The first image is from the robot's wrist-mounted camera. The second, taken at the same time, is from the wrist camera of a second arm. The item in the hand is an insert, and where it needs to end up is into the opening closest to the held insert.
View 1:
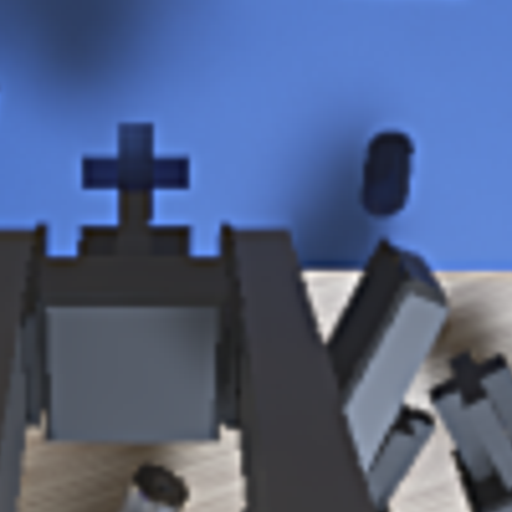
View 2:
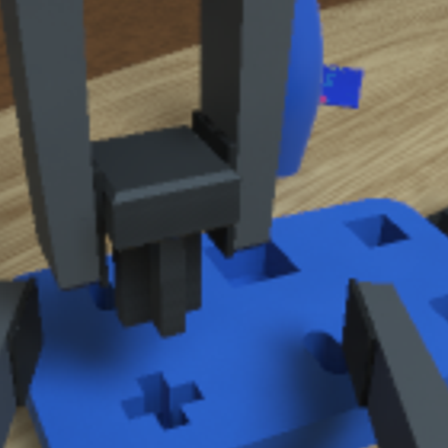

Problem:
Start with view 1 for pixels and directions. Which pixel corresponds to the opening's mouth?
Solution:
[135, 172]

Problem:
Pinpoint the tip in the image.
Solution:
[135, 240]

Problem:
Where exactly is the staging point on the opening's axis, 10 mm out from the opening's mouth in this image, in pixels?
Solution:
[135, 207]

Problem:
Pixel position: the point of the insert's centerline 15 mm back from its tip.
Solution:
[133, 307]

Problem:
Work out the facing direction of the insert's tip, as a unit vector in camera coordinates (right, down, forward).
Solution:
[0.01, -0.48, 0.87]

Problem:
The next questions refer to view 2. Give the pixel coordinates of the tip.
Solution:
[158, 311]

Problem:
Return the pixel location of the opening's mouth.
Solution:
[161, 400]

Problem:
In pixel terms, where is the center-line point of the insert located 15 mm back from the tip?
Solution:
[156, 232]

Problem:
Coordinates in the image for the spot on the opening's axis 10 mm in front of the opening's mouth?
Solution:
[160, 357]

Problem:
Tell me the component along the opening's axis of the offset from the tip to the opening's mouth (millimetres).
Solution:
19.4

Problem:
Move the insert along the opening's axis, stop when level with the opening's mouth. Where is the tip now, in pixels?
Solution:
[161, 398]

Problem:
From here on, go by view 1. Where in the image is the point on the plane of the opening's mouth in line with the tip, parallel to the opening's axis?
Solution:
[135, 169]

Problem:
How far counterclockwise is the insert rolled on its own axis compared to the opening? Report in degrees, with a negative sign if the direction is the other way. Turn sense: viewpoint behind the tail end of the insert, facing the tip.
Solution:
0

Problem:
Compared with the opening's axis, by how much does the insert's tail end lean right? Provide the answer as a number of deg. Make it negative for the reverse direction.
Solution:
0

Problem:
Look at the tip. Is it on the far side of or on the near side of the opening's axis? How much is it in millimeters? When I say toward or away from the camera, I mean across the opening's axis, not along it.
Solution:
0.4 mm to the near side

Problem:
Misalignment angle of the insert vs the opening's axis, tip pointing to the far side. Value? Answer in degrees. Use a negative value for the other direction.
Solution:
0
